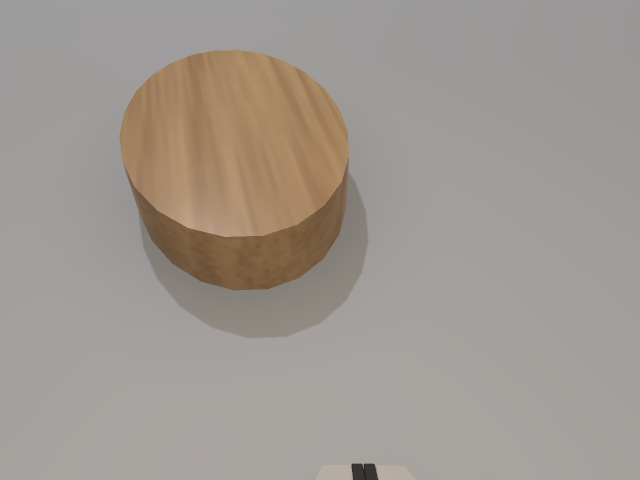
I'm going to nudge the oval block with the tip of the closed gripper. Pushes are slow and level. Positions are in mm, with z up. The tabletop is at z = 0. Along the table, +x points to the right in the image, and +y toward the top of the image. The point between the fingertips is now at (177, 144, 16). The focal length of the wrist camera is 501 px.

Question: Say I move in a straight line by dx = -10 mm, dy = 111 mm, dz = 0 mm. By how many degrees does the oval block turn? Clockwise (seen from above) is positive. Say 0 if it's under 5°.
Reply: -12

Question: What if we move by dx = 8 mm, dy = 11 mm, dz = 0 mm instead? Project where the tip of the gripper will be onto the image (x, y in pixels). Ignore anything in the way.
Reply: (394, 425)
